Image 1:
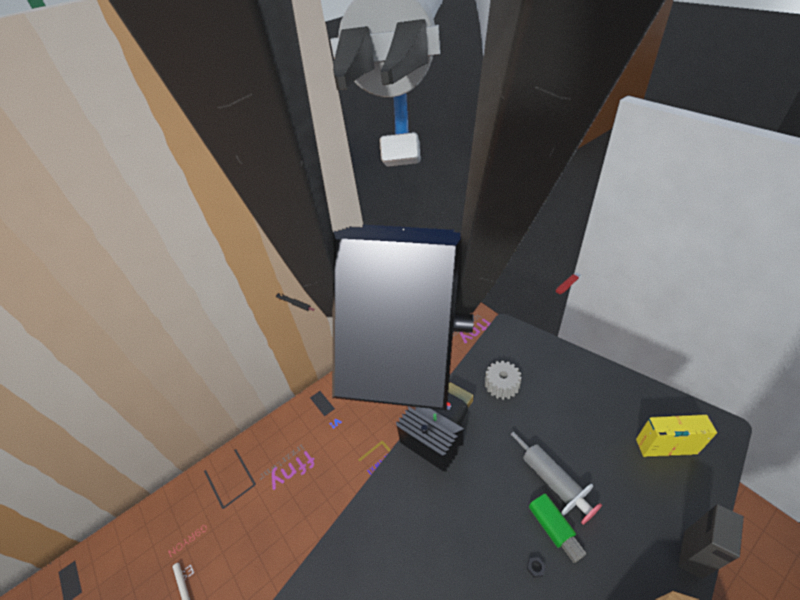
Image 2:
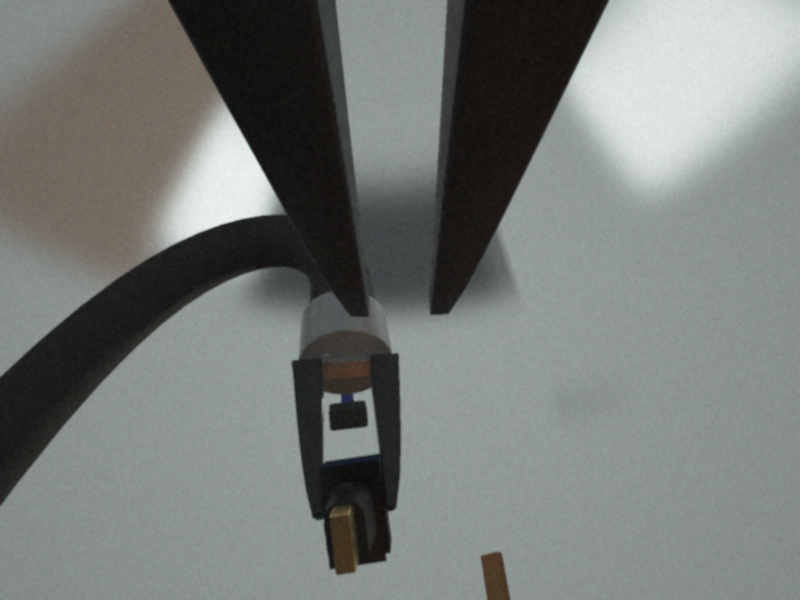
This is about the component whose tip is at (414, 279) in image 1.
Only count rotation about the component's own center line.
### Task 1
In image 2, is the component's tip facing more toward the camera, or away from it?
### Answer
toward
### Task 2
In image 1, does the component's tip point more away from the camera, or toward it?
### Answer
away
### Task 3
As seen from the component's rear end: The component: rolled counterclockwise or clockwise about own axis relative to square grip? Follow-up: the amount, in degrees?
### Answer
clockwise, 4°
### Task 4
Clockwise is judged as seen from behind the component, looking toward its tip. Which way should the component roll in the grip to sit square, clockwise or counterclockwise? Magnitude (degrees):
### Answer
counterclockwise, 4°
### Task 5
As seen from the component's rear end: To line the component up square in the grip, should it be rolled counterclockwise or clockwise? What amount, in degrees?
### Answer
counterclockwise, 4°
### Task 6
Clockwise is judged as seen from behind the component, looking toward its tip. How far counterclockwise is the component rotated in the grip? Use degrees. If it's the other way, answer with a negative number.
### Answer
-4
